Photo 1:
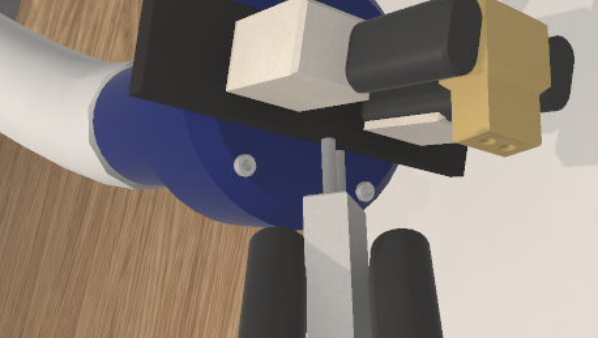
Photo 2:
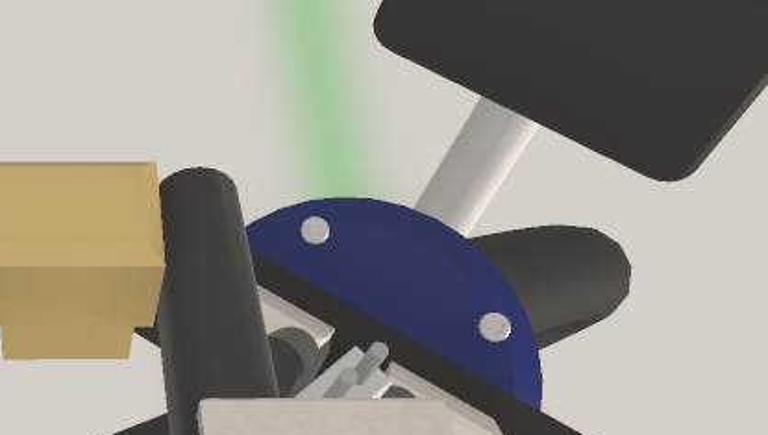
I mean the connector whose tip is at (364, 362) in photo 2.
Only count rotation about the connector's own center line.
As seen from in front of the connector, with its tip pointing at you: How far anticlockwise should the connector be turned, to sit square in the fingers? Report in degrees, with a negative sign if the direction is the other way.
17
